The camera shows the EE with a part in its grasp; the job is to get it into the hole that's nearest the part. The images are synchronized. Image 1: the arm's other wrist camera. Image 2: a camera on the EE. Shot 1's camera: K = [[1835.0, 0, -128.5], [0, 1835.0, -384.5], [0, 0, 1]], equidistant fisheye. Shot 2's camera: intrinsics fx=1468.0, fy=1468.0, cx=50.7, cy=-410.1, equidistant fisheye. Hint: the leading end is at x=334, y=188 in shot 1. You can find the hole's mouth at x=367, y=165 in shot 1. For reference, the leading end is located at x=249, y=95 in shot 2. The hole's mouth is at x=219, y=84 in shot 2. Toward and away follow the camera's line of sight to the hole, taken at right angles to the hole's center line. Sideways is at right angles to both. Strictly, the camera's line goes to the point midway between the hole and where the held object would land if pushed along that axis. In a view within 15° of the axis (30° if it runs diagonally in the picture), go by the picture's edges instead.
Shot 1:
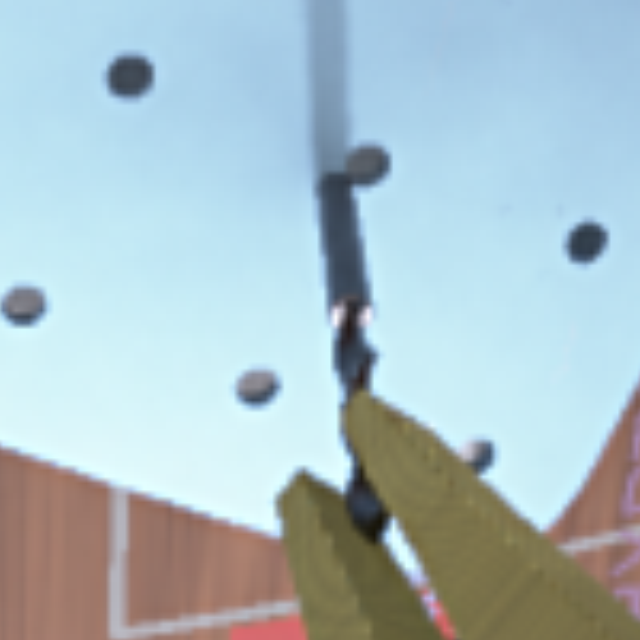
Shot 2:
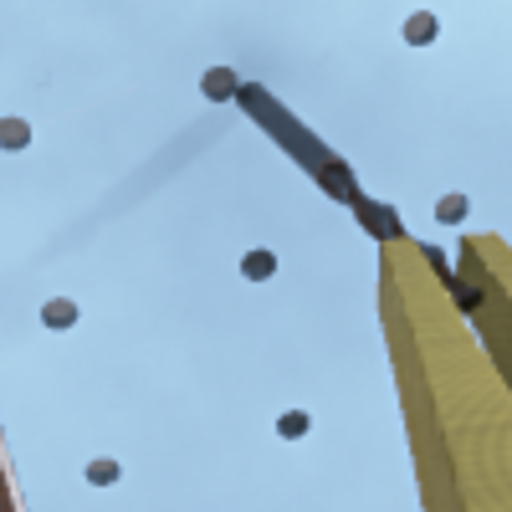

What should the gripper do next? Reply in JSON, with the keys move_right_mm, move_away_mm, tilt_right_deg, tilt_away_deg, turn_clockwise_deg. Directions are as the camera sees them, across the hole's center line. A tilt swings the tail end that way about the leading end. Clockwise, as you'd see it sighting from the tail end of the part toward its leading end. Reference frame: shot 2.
{"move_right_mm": -2.5, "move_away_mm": -3.0, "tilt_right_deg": -8, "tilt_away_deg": -6, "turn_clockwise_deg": 0}
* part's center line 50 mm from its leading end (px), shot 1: x=371, y=483
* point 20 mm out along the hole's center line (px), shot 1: x=415, y=235
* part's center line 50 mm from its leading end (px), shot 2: x=441, y=275
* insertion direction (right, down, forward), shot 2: [-0.06, 0.01, 1.00]
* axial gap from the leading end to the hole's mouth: 0.4 mm
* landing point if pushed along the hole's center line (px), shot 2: x=249, y=94
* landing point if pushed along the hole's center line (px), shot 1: x=333, y=187
